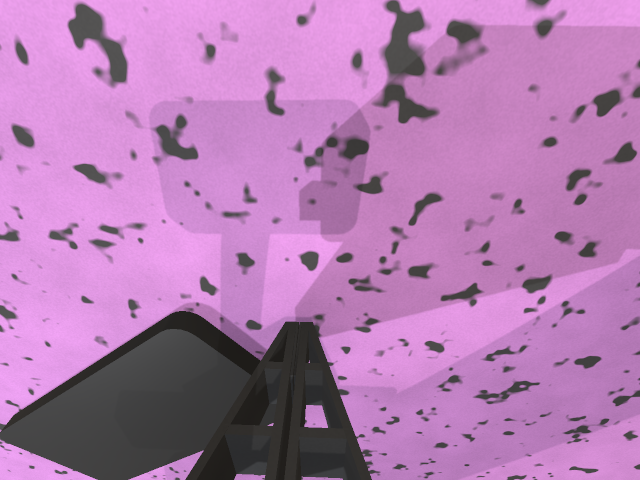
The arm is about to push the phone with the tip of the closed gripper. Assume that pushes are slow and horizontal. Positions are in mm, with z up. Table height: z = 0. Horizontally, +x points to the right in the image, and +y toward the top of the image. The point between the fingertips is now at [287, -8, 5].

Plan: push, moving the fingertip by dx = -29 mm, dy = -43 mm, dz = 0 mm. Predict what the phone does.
It slides, and turns clockwise by about 10° (seen from above).

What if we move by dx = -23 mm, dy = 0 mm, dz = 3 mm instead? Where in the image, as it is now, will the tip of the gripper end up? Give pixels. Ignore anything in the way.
[237, 340]
